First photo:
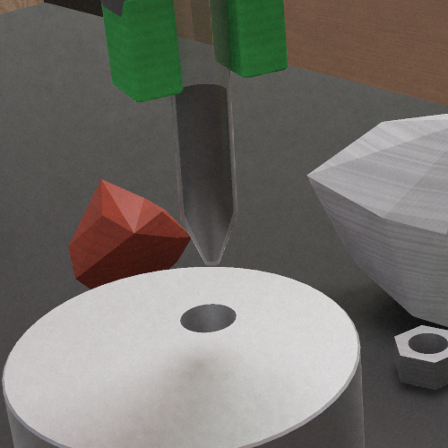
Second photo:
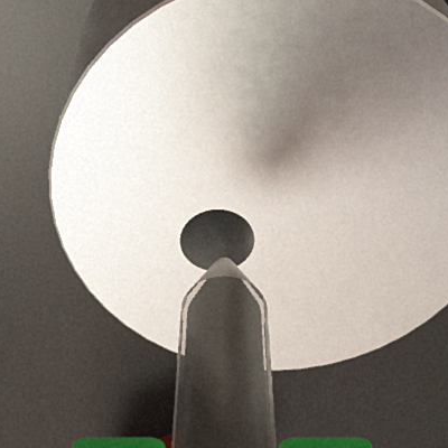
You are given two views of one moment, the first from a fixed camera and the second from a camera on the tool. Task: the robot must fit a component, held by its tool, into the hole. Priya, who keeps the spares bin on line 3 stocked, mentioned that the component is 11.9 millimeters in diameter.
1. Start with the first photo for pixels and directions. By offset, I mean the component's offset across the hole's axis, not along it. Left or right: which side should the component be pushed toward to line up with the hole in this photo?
left

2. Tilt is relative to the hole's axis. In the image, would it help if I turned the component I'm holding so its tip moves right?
Yes

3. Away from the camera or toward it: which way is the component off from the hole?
toward

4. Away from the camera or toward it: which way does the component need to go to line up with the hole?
away

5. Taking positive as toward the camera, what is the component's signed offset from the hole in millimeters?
+6.9 mm
